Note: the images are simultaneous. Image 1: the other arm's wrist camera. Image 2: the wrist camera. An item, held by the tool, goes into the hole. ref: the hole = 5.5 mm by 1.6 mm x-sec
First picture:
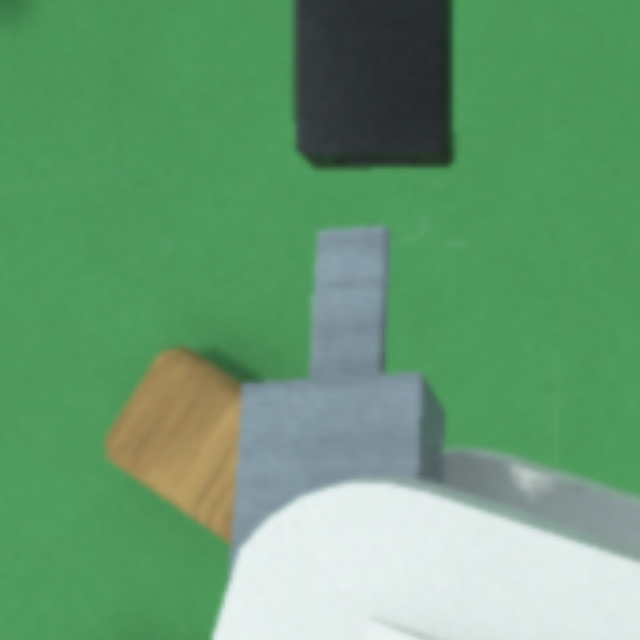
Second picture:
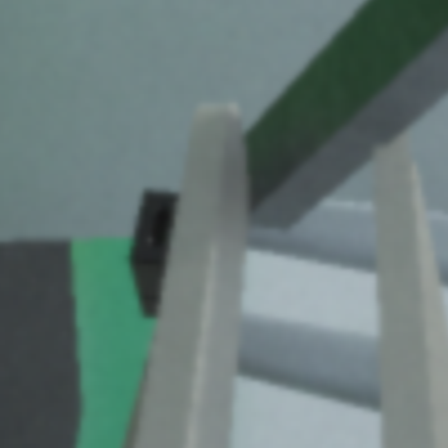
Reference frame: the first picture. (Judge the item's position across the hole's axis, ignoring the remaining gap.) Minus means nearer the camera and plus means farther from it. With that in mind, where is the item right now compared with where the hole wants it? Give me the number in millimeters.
-9.5 mm
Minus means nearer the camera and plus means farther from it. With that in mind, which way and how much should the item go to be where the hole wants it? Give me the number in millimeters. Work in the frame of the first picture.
+9.5 mm
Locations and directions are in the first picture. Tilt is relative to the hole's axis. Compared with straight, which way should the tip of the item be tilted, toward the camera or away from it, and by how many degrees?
Toward the camera, 20°
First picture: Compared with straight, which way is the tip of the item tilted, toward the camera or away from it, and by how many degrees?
Away from the camera, 20°
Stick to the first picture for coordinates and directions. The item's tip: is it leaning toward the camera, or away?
away
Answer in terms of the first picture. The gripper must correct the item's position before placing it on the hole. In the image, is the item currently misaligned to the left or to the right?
To the left
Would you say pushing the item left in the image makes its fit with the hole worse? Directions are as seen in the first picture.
Yes
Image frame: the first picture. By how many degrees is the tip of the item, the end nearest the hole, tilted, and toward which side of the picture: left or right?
3° to the right
